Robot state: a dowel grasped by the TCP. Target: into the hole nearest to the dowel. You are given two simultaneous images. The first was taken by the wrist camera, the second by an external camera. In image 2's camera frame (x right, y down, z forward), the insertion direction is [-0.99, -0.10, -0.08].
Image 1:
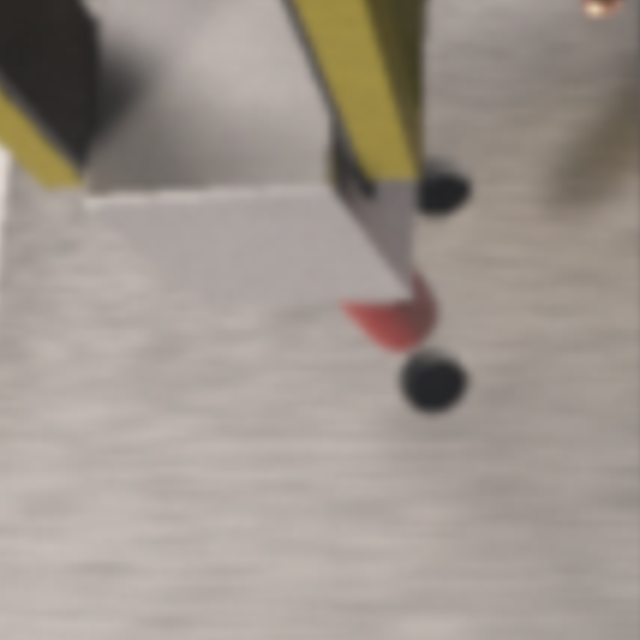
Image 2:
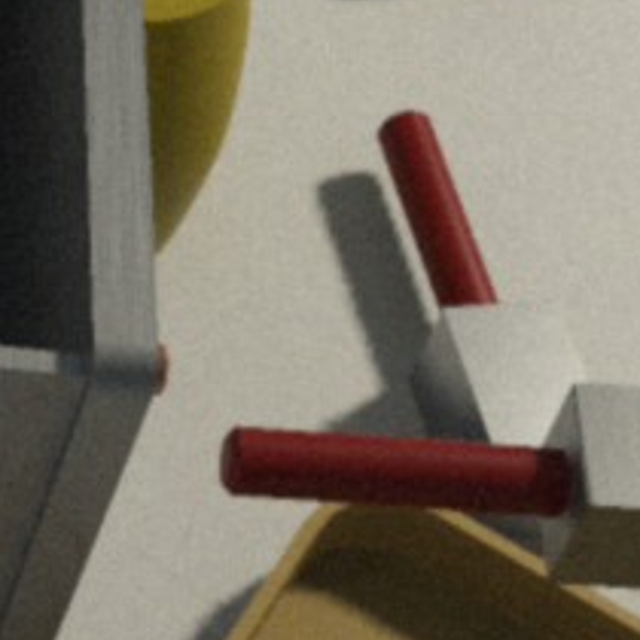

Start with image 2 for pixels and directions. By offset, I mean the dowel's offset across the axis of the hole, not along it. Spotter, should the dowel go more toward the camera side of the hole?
Yes

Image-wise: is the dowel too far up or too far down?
Too far down

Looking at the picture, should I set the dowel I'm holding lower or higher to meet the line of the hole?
higher

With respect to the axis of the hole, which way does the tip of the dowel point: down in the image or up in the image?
Down

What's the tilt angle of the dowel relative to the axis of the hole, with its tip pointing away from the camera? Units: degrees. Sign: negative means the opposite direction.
2

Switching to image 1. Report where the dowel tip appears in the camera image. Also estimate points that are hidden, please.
(402, 316)

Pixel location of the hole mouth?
(433, 379)

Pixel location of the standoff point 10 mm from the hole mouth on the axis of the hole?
(421, 360)

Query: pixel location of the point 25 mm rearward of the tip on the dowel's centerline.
(359, 262)

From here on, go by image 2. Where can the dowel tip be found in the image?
(224, 460)

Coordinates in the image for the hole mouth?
(60, 435)

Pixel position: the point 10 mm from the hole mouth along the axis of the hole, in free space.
(133, 442)

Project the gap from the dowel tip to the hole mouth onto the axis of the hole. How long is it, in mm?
23.1 mm

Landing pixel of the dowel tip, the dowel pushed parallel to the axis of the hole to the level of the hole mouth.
(57, 443)

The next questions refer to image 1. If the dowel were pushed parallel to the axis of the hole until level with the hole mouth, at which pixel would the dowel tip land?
(433, 364)
